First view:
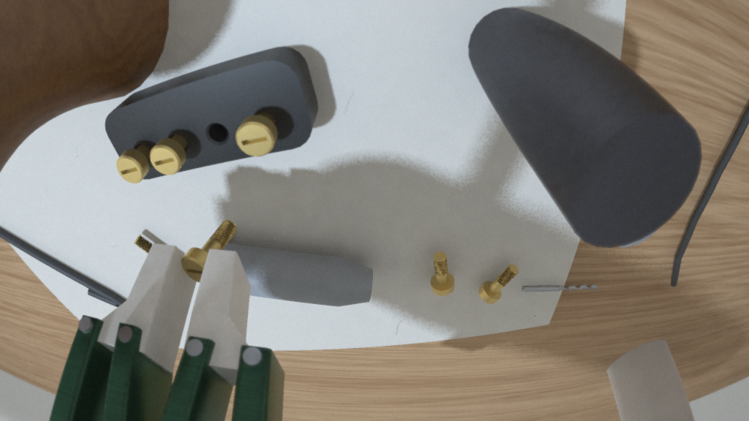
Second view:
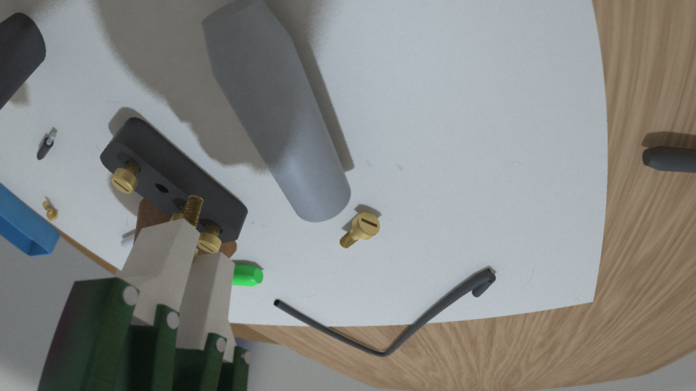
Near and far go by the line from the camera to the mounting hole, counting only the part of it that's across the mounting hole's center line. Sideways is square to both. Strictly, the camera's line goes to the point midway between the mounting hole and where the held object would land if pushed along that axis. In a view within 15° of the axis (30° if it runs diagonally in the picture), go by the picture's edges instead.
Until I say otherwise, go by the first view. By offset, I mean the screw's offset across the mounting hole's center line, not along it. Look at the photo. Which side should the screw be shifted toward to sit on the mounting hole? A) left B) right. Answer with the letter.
A

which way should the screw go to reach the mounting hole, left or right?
left

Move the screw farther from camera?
No

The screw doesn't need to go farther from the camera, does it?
No, it doesn't.

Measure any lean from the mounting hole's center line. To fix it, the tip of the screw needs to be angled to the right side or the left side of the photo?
It needs to be angled to the left side.

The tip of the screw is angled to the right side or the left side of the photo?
It is angled to the right side.
